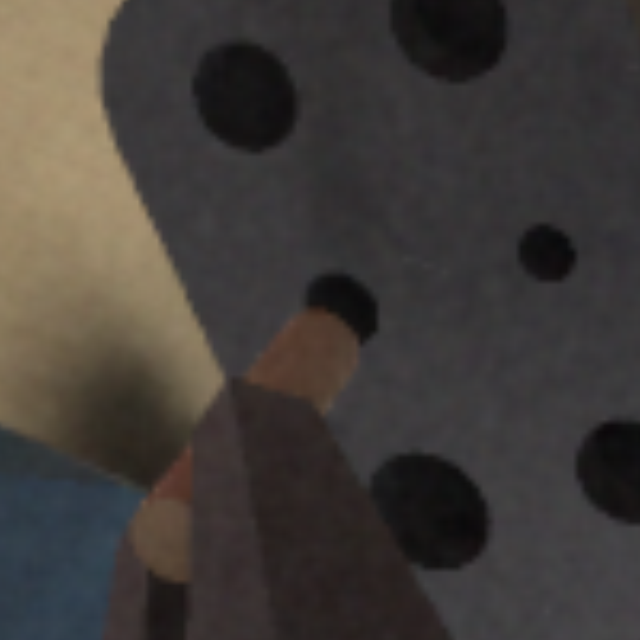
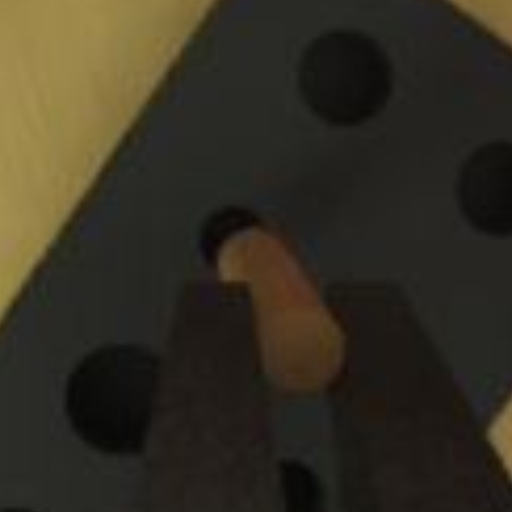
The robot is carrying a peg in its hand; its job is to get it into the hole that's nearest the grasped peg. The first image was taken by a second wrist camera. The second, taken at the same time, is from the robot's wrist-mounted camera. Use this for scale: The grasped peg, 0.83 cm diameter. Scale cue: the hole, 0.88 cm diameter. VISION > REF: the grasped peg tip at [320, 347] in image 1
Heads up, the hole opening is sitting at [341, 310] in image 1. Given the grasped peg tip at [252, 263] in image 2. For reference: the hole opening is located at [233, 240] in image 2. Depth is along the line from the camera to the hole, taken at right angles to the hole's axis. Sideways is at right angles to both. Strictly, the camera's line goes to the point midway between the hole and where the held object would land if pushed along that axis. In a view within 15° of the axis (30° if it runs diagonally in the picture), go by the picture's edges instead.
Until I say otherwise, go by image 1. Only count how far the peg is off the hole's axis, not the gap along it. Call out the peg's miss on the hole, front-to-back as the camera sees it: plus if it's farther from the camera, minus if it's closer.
-2 mm

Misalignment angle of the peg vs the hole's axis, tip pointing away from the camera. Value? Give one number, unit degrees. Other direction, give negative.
3

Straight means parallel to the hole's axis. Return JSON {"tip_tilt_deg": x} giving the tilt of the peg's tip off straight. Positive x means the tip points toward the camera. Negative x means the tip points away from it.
{"tip_tilt_deg": -3}

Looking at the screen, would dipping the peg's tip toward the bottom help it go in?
Yes

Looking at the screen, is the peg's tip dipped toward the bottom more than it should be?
No
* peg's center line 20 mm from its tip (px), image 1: [249, 442]
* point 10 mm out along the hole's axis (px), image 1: [301, 349]
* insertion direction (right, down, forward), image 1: [0.58, -0.43, 0.69]
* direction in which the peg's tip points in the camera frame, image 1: [0.50, -0.46, 0.74]
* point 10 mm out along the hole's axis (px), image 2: [239, 250]
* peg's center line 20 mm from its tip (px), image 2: [276, 304]
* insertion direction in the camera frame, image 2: [0.04, -0.13, 0.99]
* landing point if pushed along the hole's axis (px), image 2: [246, 252]
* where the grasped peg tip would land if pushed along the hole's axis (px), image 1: [359, 308]
